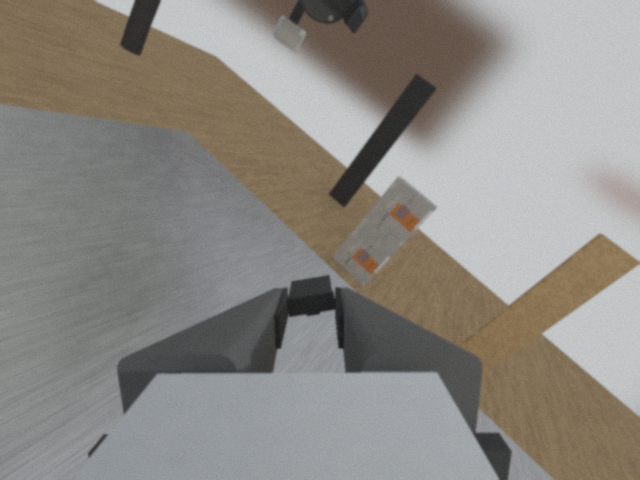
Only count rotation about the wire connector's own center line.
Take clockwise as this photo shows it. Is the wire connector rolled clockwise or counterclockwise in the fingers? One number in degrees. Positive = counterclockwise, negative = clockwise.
9

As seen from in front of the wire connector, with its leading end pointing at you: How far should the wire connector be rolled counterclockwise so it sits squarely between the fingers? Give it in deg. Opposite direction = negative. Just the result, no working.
9
